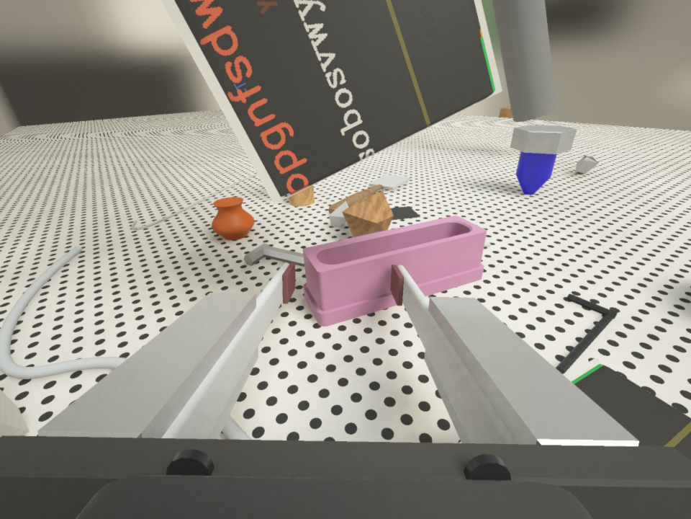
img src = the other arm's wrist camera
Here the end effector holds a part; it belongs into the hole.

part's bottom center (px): (383, 147)
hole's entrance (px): (397, 239)
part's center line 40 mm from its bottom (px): (335, 24)
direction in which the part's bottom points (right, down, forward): [0.42, 0.83, 0.37]
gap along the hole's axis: 52.8 mm
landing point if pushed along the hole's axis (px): (381, 273)

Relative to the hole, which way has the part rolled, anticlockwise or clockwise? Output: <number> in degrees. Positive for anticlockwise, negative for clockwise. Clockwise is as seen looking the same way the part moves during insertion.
-12

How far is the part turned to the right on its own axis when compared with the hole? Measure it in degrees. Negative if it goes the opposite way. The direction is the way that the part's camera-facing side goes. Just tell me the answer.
-12

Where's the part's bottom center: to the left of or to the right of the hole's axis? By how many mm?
left, 7.3 mm

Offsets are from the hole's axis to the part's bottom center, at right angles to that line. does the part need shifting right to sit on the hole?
yes

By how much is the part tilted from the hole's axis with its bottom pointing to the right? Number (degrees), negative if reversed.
+23

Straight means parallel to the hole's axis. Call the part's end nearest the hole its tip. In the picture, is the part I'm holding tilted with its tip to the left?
No

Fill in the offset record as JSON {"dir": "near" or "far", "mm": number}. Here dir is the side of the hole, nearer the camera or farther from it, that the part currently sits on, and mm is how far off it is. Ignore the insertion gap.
{"dir": "near", "mm": 33.9}

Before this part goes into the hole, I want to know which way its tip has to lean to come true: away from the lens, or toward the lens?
Away from the lens

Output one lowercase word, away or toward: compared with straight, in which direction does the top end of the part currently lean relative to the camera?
away
